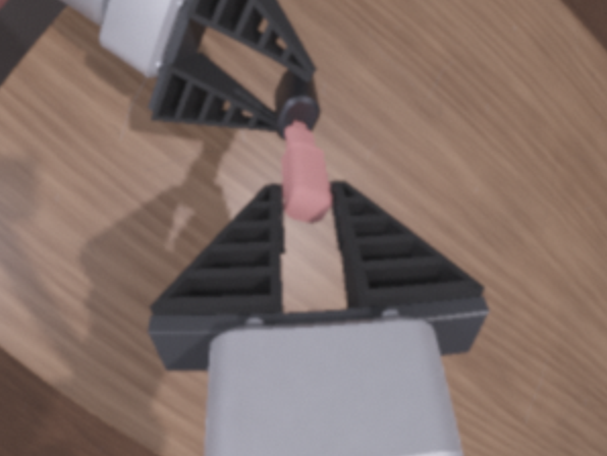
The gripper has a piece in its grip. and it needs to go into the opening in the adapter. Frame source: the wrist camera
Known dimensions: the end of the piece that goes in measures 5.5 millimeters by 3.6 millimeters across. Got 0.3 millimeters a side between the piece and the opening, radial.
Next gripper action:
It's lined up and straight, so slide it straight in.
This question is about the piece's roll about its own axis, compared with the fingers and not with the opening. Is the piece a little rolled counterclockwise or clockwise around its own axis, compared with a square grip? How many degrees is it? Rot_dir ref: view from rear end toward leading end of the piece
Hard to tell from this view: probably between 46° clockwise and 2° clockwise. I'd look again from closer, or from another side.
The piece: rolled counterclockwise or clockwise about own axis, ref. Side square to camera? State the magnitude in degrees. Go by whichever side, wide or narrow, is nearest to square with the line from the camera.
Can't tell exactly from this view: probably between 59° clockwise and 14° clockwise. I'd look again from closer, or from another side.
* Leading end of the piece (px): (298, 125)
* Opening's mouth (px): (298, 125)
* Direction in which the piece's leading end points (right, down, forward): [-0.03, -0.64, 0.77]
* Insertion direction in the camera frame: [-0.03, -0.64, 0.77]
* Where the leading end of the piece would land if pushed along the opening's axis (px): (298, 125)
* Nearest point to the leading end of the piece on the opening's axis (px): (298, 125)
